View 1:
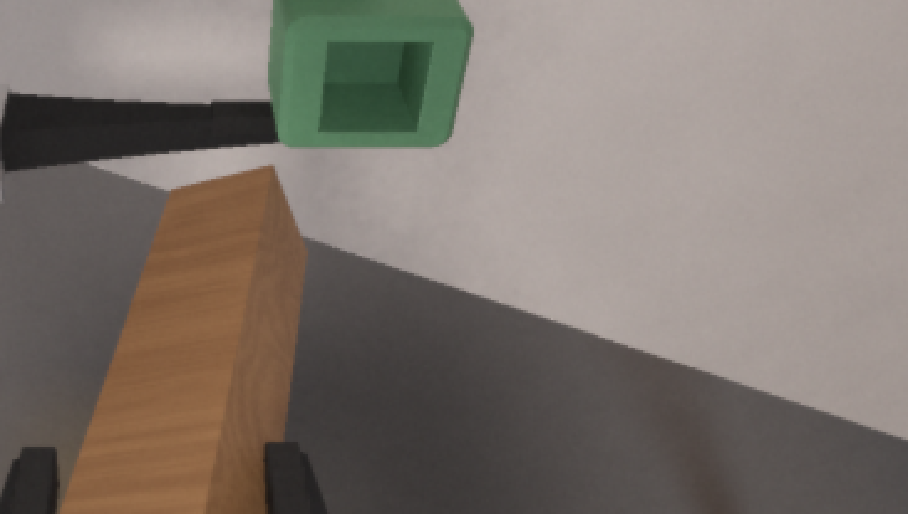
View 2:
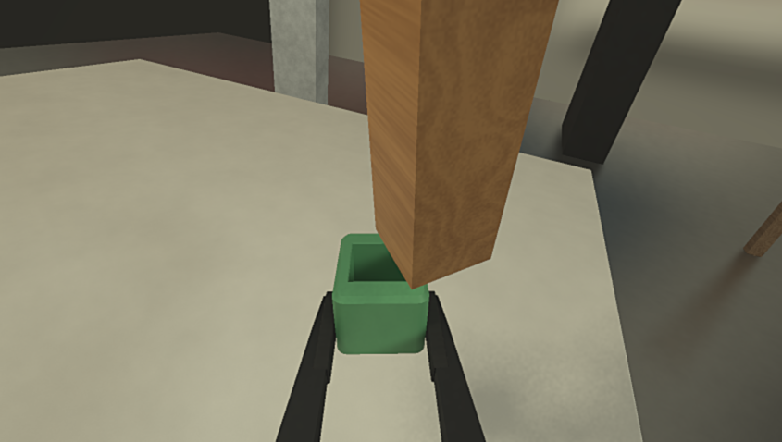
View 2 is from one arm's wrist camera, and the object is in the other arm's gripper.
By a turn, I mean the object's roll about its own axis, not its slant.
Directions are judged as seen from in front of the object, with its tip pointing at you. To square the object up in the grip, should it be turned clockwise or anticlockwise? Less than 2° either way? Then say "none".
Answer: anticlockwise
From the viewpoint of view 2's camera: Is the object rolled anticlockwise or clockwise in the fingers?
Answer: anticlockwise
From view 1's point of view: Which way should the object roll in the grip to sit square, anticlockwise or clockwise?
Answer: clockwise
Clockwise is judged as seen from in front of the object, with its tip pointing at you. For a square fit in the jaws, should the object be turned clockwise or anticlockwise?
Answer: anticlockwise
